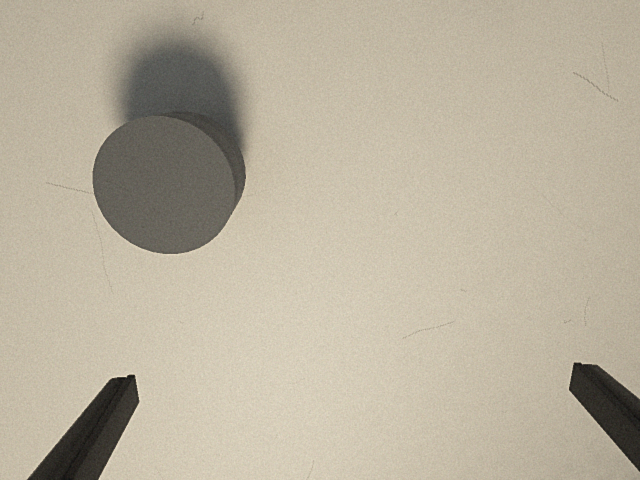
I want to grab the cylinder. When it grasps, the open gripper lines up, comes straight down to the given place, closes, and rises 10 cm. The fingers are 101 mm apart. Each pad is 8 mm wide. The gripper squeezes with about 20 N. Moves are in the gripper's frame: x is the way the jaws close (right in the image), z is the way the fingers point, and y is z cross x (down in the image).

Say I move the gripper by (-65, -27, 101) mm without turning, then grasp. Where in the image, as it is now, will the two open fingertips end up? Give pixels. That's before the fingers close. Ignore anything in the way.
(55, 187) and (297, 182)

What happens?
It's held firmly, and lifts cleanly.

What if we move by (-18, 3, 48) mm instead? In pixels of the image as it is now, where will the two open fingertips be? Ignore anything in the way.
(135, 306) and (439, 298)

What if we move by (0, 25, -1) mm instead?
(150, 476) and (556, 463)
